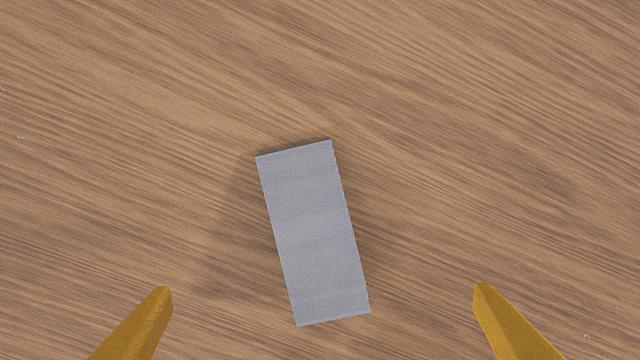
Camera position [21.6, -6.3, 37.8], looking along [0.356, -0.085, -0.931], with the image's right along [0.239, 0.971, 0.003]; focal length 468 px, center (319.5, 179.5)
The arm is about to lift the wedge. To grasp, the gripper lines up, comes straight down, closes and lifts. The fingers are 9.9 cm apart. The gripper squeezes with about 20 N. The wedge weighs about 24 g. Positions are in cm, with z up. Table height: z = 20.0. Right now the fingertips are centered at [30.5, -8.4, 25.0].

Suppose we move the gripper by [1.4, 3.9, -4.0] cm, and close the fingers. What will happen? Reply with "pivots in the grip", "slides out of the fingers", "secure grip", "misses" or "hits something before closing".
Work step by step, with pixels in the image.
Open fingertips: [301, 248] and [542, 245]
Their height above the table: 1.0 cm
Way in: a finger hits the wedge at [300, 264].
Answer: hits something before closing

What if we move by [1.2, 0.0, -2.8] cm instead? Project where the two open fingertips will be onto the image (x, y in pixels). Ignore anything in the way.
[203, 281] and [455, 277]

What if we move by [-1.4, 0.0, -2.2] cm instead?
[175, 229] and [449, 226]

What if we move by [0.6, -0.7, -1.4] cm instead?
[172, 293] and [445, 289]

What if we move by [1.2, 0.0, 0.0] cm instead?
[184, 328] and [478, 324]

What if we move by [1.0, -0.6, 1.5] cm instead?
[151, 358] and [474, 354]

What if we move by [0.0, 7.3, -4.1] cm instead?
[374, 199] and [624, 196]
